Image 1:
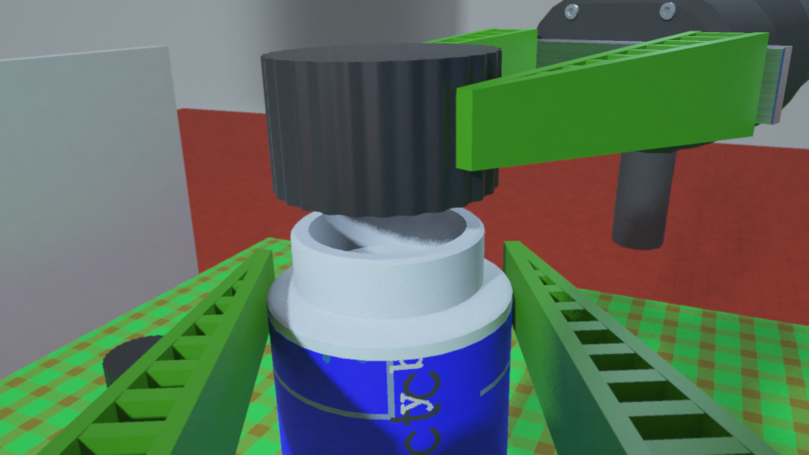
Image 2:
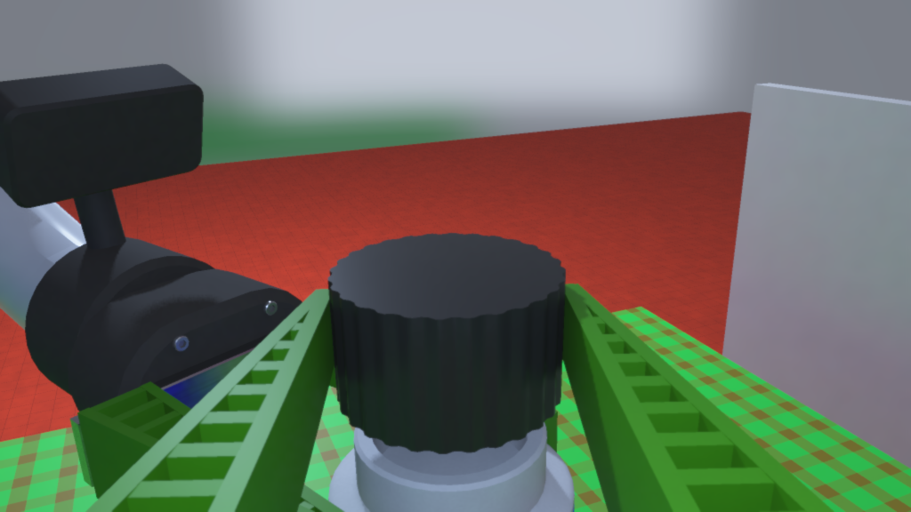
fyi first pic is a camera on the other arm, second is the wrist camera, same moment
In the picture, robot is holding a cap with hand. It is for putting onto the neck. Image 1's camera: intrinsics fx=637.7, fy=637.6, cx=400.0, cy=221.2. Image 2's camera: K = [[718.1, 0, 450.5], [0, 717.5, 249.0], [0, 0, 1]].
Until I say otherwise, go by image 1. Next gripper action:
It's lined up and straight, so push it straight on.
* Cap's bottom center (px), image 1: [386, 182]
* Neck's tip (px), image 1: [387, 224]
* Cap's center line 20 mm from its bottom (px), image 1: [383, 98]
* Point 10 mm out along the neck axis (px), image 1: [386, 185]
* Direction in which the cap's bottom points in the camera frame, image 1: [0.02, 0.94, 0.33]
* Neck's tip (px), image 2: [450, 426]
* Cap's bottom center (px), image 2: [449, 387]
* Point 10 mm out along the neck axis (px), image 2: [449, 390]
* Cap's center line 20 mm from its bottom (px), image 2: [447, 312]
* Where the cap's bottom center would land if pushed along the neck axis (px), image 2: [450, 426]
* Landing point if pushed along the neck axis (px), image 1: [387, 224]
